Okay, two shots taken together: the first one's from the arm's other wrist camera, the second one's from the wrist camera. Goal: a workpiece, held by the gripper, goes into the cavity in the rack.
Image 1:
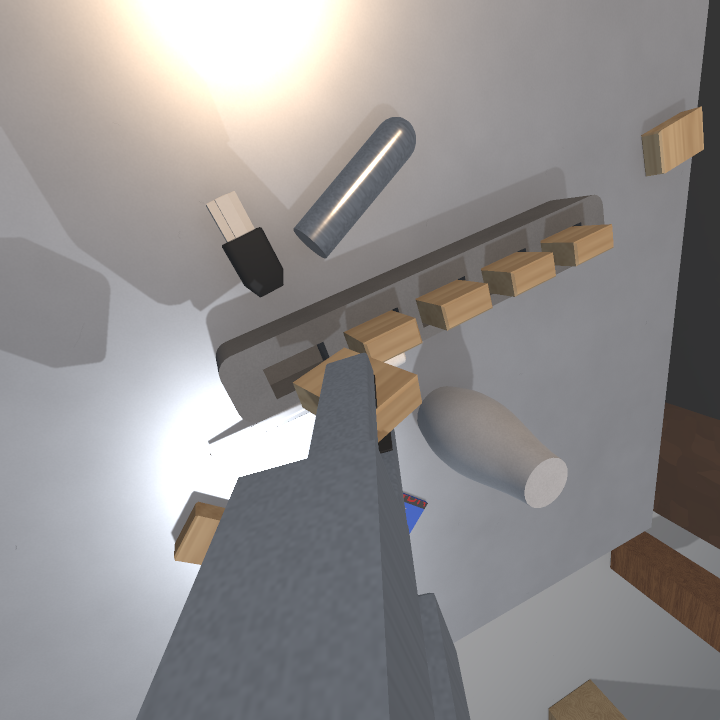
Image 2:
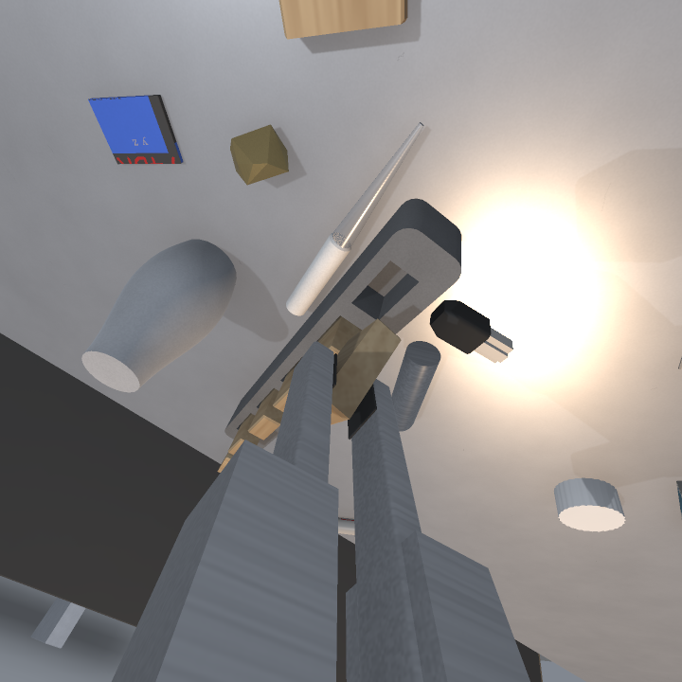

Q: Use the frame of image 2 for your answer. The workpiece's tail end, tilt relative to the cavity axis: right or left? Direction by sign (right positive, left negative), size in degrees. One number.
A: -17
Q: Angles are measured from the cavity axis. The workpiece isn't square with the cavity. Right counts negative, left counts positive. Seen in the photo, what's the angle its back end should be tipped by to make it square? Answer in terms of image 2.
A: -17°
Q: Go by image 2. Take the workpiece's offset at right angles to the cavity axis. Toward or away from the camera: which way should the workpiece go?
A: Toward the camera
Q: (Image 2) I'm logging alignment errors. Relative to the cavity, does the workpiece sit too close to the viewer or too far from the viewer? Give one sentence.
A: It sits too far from the viewer.
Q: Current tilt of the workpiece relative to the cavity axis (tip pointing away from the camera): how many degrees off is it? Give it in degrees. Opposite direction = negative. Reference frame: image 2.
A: -12
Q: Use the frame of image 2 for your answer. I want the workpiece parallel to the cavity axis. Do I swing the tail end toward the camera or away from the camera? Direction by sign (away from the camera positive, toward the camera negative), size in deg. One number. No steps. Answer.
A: -12
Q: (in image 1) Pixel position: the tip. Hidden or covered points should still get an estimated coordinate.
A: (322, 376)
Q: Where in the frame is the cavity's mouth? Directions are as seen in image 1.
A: (300, 370)
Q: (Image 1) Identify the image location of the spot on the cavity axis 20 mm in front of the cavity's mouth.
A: (313, 385)
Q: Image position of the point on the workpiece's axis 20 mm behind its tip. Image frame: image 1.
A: (360, 394)
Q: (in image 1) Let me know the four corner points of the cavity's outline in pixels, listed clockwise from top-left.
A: (262, 369), (323, 341), (335, 371), (277, 399)
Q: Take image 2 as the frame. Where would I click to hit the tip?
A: (374, 338)
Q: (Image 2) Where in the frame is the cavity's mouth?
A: (383, 293)
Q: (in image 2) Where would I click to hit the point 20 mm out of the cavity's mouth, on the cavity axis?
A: (375, 325)
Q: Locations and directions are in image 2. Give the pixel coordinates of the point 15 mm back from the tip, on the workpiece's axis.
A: (353, 368)
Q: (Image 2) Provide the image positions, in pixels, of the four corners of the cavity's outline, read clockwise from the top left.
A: (390, 260), (419, 281), (377, 321), (351, 303)
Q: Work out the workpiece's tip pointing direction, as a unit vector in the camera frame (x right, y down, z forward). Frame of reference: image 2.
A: [0.53, -0.69, 0.49]
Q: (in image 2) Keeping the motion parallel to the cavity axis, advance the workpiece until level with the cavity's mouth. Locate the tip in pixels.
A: (383, 302)
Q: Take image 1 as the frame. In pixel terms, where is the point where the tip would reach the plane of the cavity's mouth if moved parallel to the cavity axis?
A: (306, 360)
